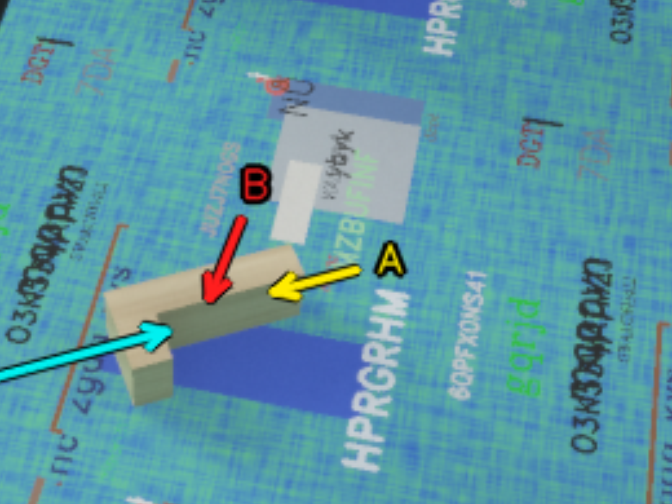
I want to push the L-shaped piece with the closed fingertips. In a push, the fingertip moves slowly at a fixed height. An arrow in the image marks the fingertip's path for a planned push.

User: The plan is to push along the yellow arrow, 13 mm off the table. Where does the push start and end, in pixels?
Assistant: From (356, 269) to (274, 291)

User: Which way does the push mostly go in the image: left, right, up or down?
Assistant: left

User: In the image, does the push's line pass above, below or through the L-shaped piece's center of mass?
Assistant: Through it

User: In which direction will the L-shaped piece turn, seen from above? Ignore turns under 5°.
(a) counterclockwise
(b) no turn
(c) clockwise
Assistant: b
